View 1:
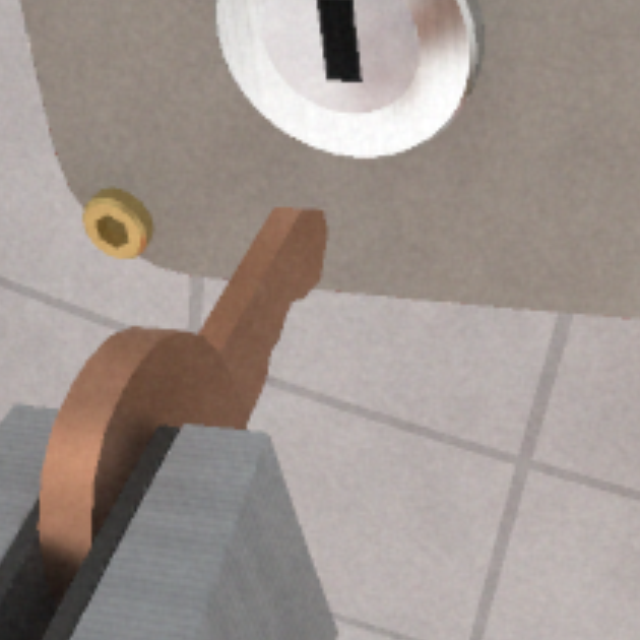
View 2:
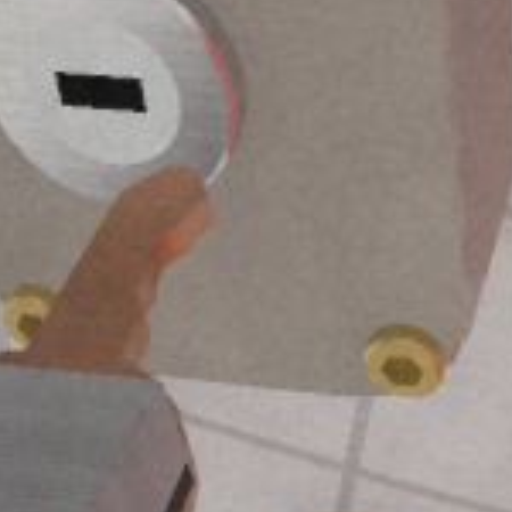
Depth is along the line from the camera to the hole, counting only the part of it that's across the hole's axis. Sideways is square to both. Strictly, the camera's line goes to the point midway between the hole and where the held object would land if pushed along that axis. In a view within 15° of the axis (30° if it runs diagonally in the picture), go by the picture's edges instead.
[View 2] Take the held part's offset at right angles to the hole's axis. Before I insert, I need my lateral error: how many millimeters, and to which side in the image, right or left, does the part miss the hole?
7.8 mm, right
